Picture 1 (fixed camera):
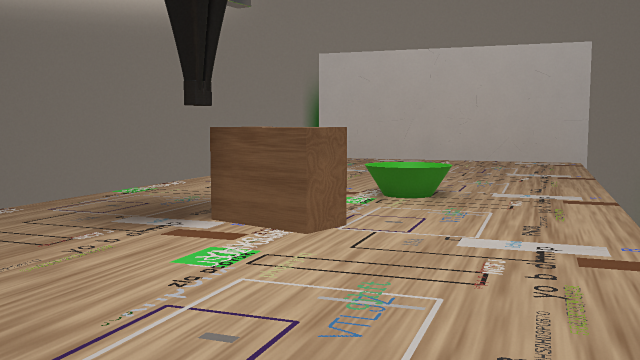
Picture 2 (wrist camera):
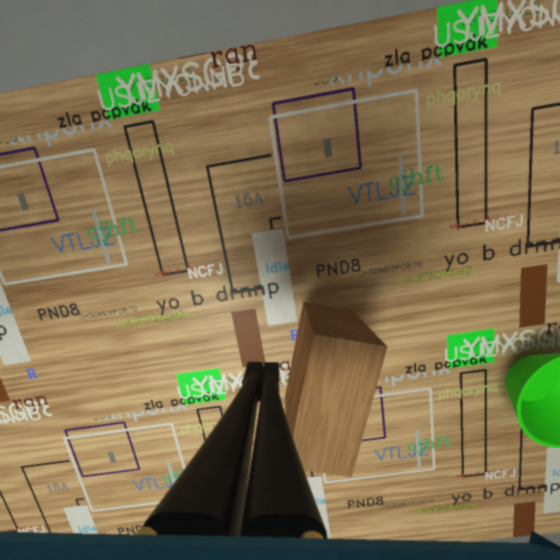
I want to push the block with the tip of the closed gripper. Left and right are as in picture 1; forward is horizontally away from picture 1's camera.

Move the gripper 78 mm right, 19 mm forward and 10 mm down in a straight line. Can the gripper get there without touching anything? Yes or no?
Yes
